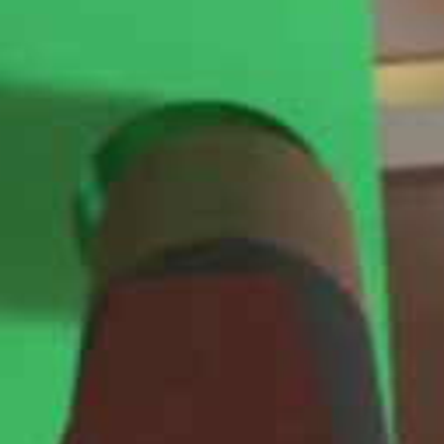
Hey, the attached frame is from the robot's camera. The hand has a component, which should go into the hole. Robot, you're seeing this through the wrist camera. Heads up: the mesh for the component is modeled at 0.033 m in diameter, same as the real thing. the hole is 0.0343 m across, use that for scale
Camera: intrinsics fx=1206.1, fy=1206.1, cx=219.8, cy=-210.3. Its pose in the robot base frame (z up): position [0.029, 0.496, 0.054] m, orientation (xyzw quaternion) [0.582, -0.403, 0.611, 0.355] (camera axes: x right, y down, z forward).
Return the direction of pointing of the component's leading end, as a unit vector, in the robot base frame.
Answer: [0.68, -0.74, 0.02]
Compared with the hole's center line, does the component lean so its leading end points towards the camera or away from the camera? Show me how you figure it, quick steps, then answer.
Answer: If it were straight, the component would be seen about 34° from end-on
It's seen about 38° from end-on
Its tail end leans 38 - 34 = 4° away from the camera, so its leading end points towards the camera
Answer: towards
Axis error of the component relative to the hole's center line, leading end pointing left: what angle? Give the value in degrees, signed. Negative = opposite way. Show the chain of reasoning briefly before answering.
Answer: Leading end at [225, 238]
10 mm back along its center line: [226, 293]
If it were straight, that would be at [227, 288]
The difference has a component of 1.6 px left
At about 8.38 px/mm, that's 1.6 / 8.38 = 0.2 mm
Its tail end leans asin(0.2 / 10) = 1° that way, so its leading end points right
Answer: -1
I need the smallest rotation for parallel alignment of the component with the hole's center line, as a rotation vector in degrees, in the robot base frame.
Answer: [1, 1, -4]
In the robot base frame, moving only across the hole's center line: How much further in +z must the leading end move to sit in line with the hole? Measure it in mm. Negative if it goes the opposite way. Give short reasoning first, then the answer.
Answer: Move right ≈ -2.7 mm, along [-0.05, -0.04, 1.00]
Move away from the camera ≈ -0.7 mm, along [-0.78, -0.63, -0.06]
z: -2.7 × 1.0 + -0.7 × -0.06 = -2.7 mm
Answer: -2.7
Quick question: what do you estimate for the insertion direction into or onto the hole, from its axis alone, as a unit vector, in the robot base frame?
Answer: [0.63, -0.78, 0.00]
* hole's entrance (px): [204, 219]
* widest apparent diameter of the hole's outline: 264 px
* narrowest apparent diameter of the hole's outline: 232 px
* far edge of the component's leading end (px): [227, 343]
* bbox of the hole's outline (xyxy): [72, 99, 335, 332]
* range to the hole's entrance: 16.6 cm
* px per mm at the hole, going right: 7.7
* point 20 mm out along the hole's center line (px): [205, 321]
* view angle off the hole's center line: 33°
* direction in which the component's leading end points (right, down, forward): [0.00, -0.30, 0.95]
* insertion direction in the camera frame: [-0.02, -0.24, 0.97]
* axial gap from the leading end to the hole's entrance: 3.2 mm
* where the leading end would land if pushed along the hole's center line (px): [225, 223]
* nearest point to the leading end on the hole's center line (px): [204, 233]
